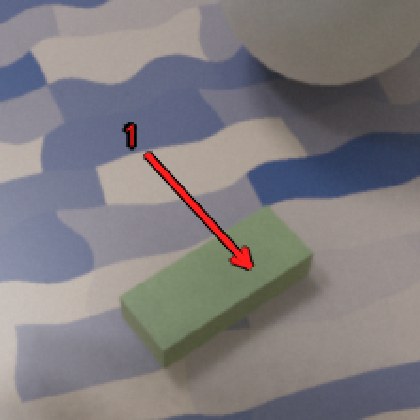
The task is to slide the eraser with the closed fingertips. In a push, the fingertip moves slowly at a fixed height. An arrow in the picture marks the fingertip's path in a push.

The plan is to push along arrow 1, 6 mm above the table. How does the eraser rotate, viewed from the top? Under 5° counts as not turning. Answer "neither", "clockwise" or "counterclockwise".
clockwise
